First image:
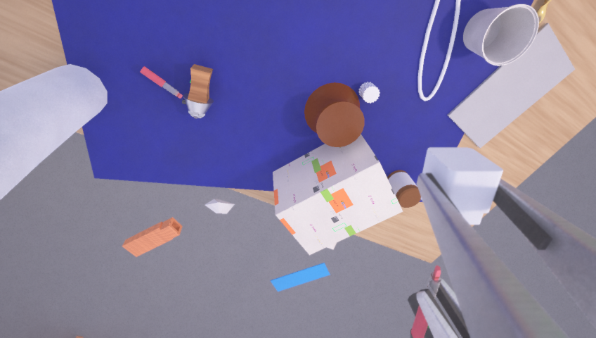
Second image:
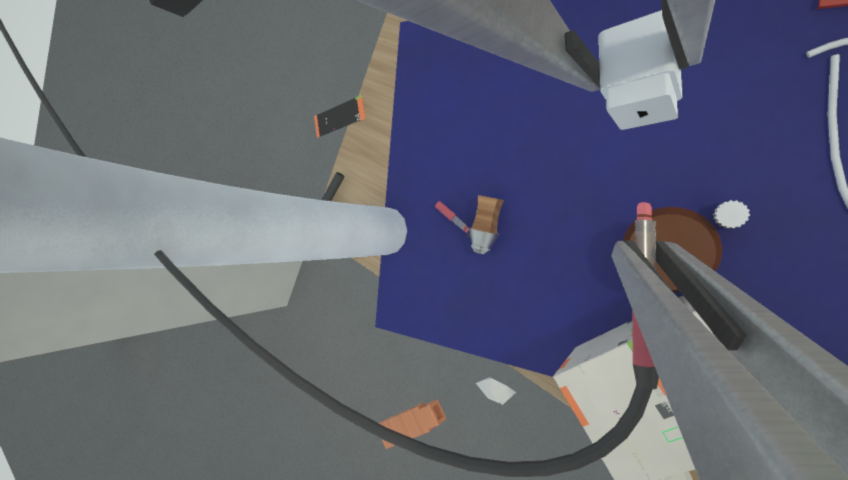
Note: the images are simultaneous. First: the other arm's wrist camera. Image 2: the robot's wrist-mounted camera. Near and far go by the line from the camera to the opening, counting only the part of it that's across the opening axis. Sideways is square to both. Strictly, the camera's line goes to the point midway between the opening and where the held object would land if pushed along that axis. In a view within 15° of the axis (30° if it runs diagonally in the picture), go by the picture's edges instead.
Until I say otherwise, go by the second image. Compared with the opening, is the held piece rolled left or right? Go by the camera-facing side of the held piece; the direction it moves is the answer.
left
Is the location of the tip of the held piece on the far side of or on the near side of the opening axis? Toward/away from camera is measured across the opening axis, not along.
near side
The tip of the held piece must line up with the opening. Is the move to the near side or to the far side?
far side
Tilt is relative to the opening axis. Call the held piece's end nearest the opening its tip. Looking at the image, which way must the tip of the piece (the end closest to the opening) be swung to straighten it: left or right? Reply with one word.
left
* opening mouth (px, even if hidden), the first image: (448, 210)
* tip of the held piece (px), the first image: (438, 268)
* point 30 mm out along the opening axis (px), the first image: (433, 263)
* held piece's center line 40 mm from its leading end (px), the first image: (419, 326)
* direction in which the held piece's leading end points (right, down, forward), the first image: [0.04, -0.90, -0.43]
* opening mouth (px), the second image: (642, 113)
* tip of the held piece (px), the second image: (645, 203)
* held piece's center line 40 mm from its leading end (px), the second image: (646, 345)
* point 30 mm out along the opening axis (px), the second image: (647, 210)
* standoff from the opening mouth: 28 mm
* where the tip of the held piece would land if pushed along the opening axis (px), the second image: (640, 108)
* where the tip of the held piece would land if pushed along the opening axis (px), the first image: (453, 216)
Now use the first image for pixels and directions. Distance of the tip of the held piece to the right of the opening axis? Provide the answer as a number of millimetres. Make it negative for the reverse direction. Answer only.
2
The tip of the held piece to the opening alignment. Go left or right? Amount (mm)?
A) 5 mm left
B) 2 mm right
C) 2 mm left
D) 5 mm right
C
